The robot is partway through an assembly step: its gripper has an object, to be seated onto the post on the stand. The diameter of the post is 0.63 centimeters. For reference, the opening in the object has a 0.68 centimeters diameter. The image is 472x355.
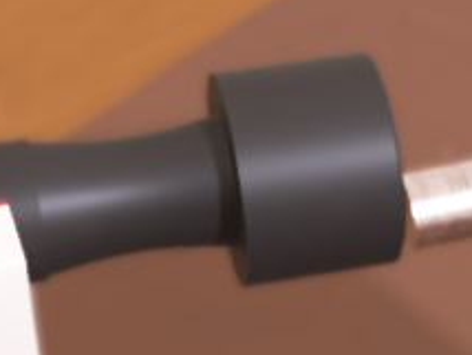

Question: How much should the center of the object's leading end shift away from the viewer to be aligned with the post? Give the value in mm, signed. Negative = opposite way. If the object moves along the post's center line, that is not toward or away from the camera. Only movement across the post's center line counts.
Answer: 3.1

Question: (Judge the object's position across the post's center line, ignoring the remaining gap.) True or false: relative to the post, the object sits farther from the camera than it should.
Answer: False

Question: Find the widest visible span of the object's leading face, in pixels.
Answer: 213

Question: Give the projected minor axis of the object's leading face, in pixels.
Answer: 37

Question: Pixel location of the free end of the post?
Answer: (405, 213)

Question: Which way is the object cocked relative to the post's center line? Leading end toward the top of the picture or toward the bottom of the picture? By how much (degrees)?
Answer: 3° down

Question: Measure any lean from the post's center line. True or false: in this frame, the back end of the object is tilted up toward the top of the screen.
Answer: True

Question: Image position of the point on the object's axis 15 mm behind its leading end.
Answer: (193, 185)

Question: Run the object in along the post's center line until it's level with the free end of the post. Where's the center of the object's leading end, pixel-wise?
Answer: (400, 153)

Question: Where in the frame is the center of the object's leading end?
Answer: (381, 157)

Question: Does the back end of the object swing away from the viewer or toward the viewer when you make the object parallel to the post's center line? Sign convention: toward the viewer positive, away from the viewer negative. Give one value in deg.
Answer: 2

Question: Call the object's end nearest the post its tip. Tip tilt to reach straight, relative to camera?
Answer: 2° away from the camera.

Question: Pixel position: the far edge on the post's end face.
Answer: (397, 214)

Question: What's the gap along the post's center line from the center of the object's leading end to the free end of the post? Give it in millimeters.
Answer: 1.6 mm

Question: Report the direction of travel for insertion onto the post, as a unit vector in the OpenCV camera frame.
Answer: [0.94, -0.20, 0.29]

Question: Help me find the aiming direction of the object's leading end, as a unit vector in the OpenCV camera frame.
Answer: [0.96, -0.15, 0.25]
